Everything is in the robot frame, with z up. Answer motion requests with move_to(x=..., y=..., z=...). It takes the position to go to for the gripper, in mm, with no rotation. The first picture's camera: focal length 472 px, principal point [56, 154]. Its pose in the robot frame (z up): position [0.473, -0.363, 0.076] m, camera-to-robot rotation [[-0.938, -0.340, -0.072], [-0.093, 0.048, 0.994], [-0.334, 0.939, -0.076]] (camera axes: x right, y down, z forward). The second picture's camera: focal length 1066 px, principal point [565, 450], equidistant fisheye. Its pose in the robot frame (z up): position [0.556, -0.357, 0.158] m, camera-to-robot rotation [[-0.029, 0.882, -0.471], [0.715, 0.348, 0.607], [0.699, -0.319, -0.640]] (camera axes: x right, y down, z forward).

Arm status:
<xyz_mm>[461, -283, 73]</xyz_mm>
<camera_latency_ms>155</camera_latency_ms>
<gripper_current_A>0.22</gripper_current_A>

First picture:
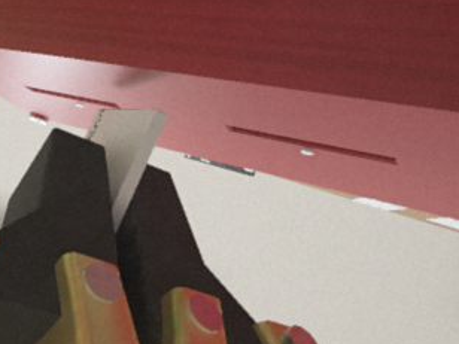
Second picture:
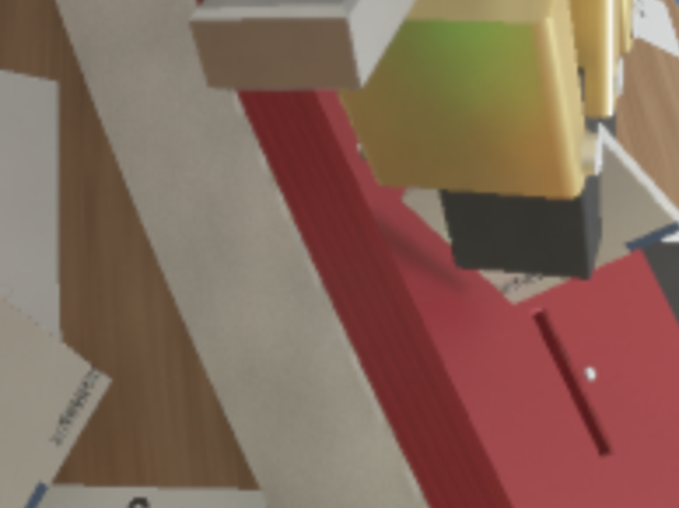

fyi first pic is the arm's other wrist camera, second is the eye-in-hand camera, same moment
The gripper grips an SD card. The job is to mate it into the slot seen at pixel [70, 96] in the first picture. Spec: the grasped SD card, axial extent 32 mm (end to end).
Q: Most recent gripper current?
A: 0.22 A
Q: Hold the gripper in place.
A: move_to(x=461, y=-283, z=73)
